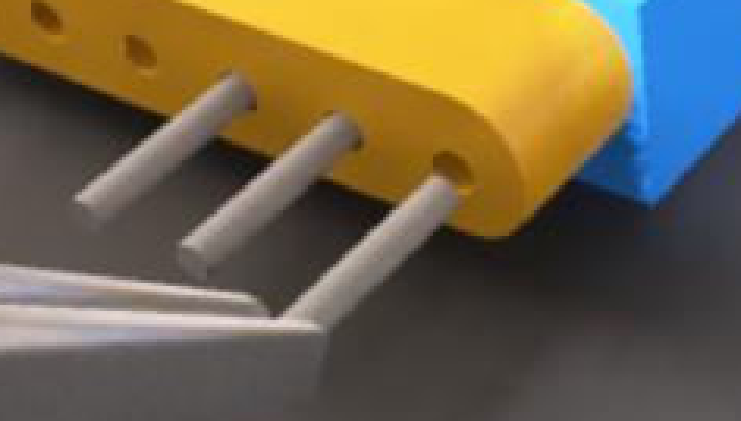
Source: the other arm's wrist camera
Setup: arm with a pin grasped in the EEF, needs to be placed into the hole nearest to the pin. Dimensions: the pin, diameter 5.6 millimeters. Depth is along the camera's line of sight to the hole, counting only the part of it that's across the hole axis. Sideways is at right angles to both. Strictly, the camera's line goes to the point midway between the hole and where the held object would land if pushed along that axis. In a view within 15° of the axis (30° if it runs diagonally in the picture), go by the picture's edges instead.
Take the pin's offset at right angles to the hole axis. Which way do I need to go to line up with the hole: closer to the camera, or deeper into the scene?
Deeper into the scene.
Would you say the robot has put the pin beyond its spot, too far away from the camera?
No
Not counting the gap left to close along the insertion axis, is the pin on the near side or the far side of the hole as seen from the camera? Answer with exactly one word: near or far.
near
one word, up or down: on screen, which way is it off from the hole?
down
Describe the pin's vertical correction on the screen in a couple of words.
Move it up
